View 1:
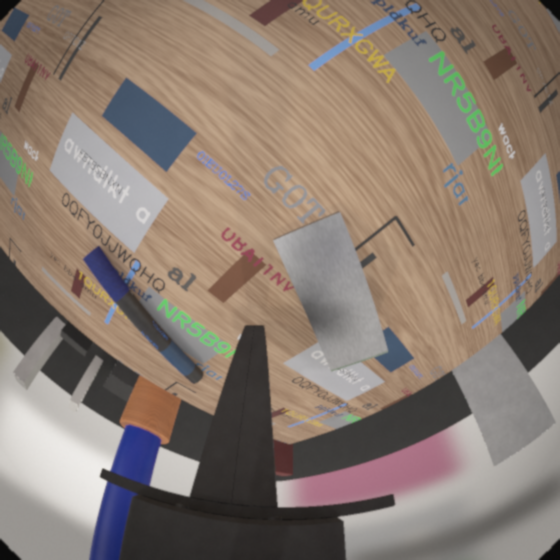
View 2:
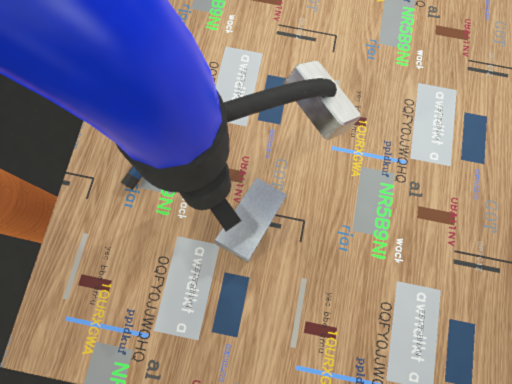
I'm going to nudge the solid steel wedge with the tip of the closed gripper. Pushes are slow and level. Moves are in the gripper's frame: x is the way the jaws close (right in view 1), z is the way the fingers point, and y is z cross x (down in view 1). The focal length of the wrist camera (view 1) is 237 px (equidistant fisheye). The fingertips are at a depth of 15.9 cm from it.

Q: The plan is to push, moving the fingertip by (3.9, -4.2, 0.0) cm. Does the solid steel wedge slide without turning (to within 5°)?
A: No
